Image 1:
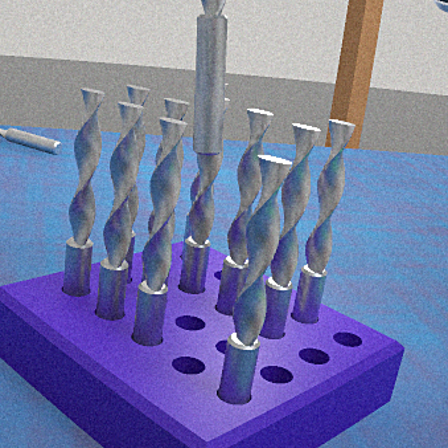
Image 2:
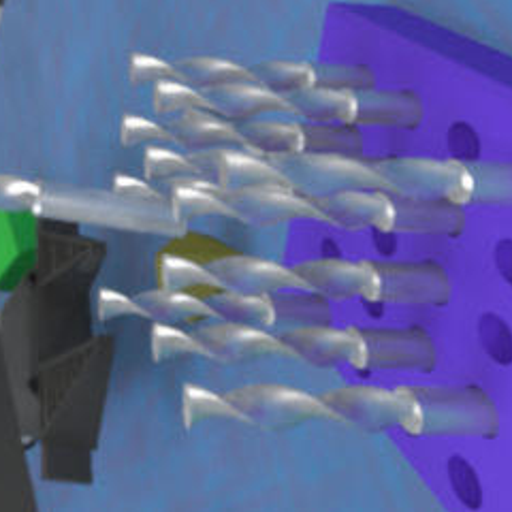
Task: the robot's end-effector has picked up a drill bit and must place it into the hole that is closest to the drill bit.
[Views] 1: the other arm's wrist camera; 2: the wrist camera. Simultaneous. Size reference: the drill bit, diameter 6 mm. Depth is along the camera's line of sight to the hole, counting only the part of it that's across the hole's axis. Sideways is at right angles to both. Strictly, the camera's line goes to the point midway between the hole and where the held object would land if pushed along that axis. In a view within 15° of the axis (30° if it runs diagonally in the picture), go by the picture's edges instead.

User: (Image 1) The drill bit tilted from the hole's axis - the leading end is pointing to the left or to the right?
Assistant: Right

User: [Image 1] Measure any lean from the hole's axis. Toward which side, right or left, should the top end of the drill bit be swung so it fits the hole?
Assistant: right

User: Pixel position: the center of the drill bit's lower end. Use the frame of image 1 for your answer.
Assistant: (207, 152)

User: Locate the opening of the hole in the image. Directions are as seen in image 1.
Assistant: (190, 322)

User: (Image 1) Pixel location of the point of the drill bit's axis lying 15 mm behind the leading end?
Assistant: (210, 78)

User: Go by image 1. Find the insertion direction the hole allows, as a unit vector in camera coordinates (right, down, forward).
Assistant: [-0.12, 0.95, 0.29]

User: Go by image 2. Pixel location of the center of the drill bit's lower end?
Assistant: (183, 220)

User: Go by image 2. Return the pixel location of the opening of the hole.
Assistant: (383, 236)

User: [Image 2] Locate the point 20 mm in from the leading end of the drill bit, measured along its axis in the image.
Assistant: (74, 203)

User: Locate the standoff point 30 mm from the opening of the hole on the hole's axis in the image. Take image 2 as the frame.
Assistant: (224, 230)

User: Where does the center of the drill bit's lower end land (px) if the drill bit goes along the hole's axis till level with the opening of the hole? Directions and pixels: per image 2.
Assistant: (385, 227)

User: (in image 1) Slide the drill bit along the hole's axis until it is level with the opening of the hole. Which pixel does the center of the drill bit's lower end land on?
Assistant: (184, 319)
